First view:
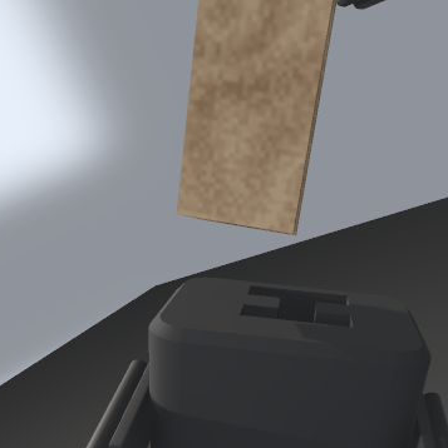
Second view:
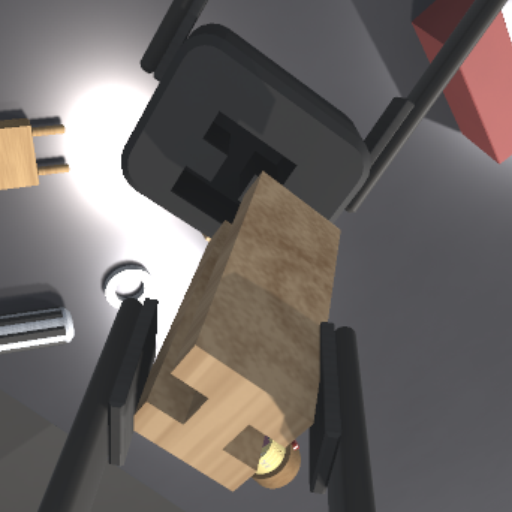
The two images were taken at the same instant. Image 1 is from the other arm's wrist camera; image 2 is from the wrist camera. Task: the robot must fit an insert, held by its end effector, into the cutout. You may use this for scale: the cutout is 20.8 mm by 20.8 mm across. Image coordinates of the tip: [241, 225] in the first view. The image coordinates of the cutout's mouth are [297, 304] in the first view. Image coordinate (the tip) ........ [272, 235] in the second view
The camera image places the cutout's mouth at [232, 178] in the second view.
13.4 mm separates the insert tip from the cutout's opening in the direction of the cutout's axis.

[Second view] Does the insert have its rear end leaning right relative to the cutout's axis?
No
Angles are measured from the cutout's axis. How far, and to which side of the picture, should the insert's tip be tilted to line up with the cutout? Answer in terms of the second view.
9° to the left
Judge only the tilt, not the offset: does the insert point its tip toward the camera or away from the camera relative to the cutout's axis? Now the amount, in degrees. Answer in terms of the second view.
Toward, 7 degrees
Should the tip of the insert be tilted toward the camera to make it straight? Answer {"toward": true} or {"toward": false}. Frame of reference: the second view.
{"toward": false}
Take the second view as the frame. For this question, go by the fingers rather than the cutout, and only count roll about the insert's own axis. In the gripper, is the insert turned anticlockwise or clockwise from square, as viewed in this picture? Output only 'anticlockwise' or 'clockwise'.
clockwise
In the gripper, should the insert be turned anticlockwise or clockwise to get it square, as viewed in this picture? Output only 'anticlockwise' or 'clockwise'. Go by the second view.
anticlockwise
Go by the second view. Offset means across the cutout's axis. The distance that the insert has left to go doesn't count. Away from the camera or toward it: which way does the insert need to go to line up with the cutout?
toward
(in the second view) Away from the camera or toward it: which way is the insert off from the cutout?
away
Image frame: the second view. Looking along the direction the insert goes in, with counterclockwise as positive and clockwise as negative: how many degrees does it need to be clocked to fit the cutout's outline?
2°
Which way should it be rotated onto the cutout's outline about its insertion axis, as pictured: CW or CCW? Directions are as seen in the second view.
CCW
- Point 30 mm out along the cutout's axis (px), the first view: [318, 133]
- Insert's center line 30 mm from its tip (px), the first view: [267, 43]
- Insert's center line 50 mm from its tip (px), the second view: [230, 377]
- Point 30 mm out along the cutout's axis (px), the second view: [228, 222]
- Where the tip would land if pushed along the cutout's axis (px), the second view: [271, 215]
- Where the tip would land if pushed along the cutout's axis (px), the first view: [237, 295]
